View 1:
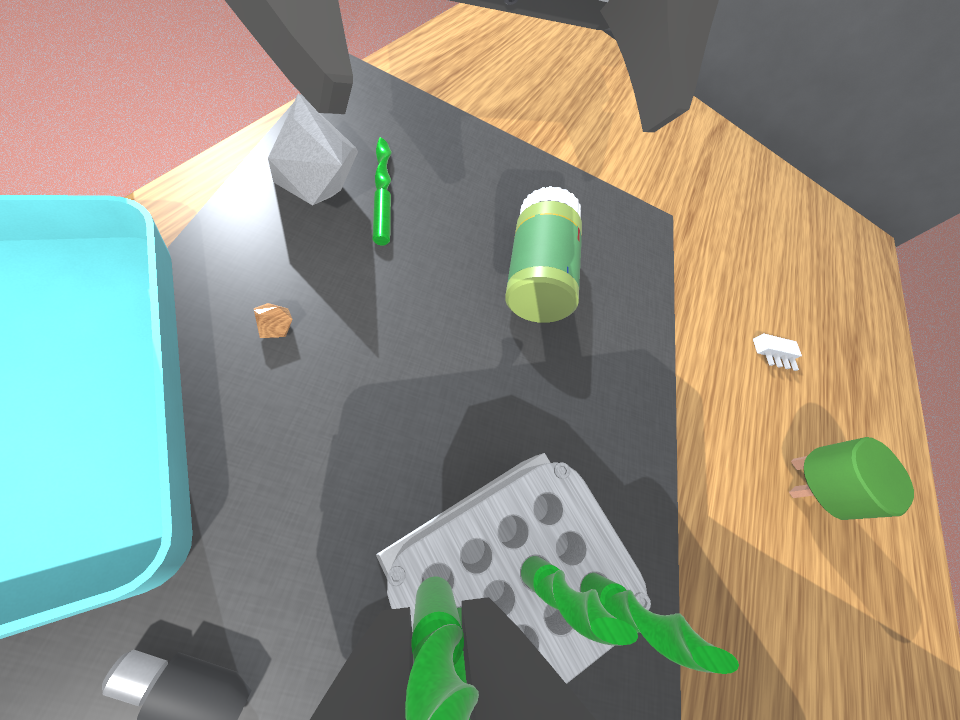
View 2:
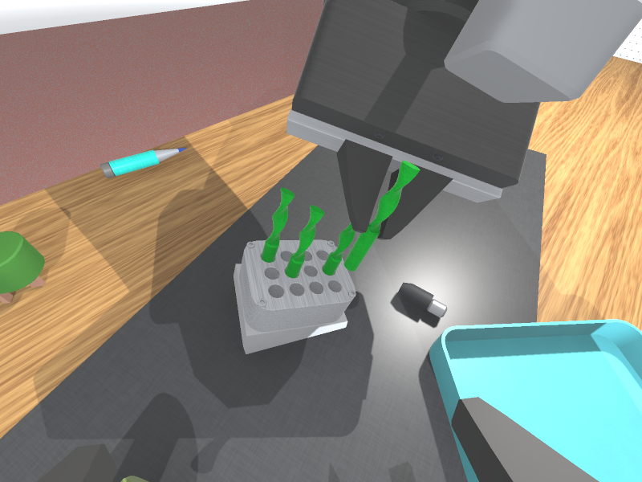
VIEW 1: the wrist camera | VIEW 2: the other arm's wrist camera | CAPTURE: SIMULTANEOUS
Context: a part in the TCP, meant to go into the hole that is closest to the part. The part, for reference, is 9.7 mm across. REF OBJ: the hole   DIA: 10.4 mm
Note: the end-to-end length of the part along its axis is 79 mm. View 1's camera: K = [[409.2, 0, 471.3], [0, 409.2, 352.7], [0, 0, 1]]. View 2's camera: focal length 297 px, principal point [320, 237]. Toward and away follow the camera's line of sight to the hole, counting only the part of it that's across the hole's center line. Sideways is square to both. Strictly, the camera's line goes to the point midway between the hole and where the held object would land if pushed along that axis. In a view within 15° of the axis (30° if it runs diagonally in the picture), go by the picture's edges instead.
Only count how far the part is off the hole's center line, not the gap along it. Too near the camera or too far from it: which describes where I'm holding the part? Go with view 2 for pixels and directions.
Too near the camera.

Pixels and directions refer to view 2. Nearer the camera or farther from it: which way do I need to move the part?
Farther from it.

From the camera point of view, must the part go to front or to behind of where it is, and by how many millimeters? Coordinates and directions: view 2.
To behind, 0.9 mm

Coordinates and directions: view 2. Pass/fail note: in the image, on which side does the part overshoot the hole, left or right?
Right

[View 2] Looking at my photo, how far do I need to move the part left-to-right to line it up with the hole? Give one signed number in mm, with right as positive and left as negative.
-1.9 mm

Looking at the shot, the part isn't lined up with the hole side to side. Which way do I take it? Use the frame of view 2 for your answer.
Left
